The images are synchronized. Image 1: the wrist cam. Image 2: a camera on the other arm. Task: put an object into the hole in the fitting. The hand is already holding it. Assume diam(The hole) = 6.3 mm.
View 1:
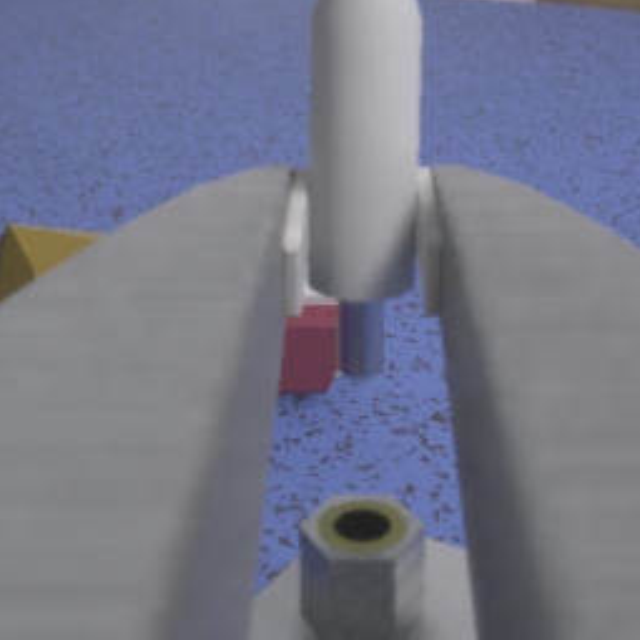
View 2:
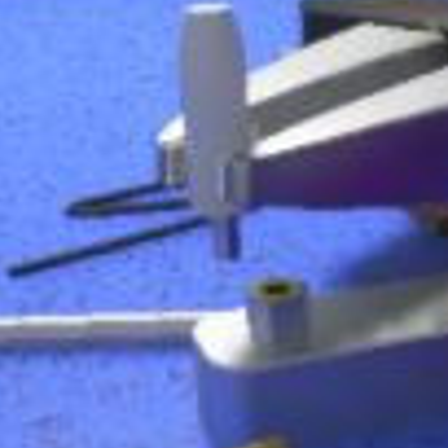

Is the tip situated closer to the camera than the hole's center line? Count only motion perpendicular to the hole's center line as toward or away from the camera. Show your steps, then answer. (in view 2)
View 2: tip at (228, 259), hole at (276, 288)
View 1: tip at (359, 373), hole at (362, 525)
Let g be the gap along the axis, d the offset away from view 2's camera, and s the offset to the right in view 2
s ≈ -9.0 mm
In view 2 it looks 6.0 mm out along the axis: 0.92 g + 0.4 d + 0.01 s = 6.0
In view 1 it looks 16.1 mm out along the axis: 0.85 g - 0.38 d - 0.37 s = 16.1
Solving: g = 10.8 mm, d = -9.5 mm
Answer: Yes
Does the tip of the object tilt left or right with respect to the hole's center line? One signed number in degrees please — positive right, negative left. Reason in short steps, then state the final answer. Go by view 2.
Tip at (228, 259)
30 mm back along its center line: (215, 107)
If it were straight, that would be at (219, 107)
The difference has a component of 3.9 px left
At about 5.49 px/mm, that's 3.9 / 5.49 = 0.7 mm
Its rear end leans asin(0.7 / 30) = 1° that way, so its tip points right
Answer: +1
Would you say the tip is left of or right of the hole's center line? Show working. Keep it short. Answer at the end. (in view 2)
Tip at (228, 259), hole at (276, 288)
Gap along the axis ≈ 10.8 mm
Pushed straight in, it lands at (232, 311)
Its miss has a component of 45.6 px left
Scale that way ≈ 5.06 px/mm
Offset = 45.6 / 5.06 = 9.0 mm
Answer: Left
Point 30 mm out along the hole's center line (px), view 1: (362, 251)
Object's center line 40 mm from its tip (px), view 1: (365, 31)
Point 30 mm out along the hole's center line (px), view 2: (269, 145)
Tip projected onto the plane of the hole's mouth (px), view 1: (359, 460)
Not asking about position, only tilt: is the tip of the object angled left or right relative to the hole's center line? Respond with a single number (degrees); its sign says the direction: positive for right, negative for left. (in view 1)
-1
